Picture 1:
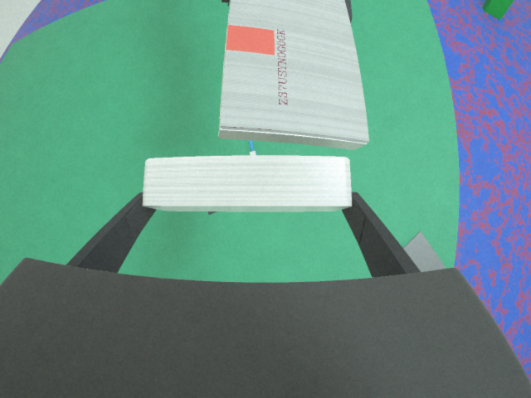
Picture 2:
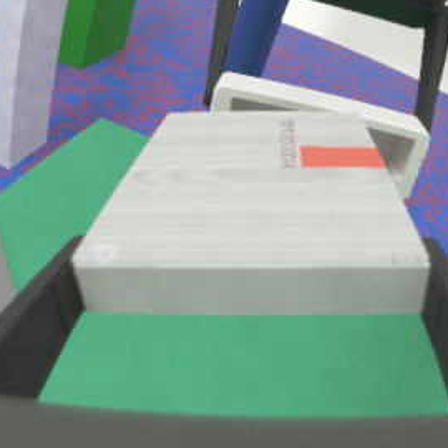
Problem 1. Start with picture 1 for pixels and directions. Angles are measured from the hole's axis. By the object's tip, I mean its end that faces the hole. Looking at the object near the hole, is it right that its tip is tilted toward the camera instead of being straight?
No
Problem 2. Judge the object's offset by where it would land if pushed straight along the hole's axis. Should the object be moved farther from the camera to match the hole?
Yes
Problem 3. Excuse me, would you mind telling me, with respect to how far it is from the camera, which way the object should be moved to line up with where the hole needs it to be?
Farther from the camera
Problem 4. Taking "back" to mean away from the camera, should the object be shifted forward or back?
back
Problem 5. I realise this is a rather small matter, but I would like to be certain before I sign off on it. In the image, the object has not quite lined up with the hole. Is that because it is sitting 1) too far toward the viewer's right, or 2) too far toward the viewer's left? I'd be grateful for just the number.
1
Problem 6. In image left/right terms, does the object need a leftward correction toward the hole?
Yes
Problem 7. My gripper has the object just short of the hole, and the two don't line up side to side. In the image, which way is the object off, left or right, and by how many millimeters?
Right, 24.3 mm
